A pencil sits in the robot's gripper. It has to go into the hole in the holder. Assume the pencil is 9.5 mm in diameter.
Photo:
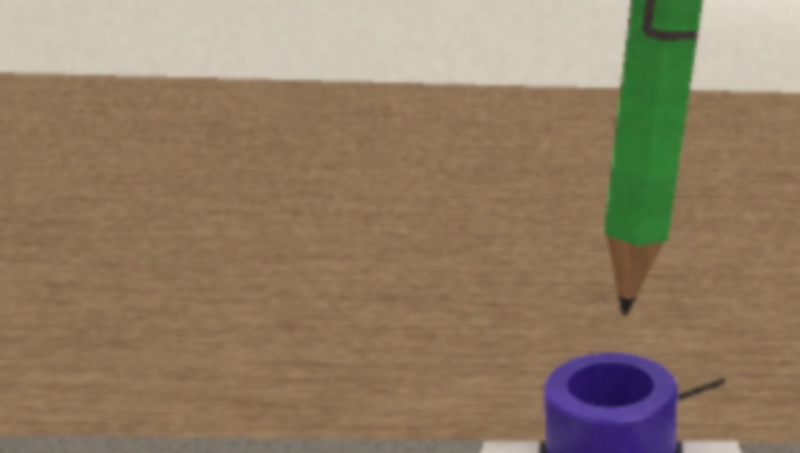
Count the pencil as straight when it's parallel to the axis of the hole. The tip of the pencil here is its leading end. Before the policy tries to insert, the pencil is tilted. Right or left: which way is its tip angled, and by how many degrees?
Left, 7 degrees
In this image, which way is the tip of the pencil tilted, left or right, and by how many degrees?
Left, 7 degrees
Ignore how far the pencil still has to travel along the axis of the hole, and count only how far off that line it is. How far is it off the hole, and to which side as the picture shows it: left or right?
2.0 mm to the right
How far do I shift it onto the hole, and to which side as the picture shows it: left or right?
2.0 mm to the left
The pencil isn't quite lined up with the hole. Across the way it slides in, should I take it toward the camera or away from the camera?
toward
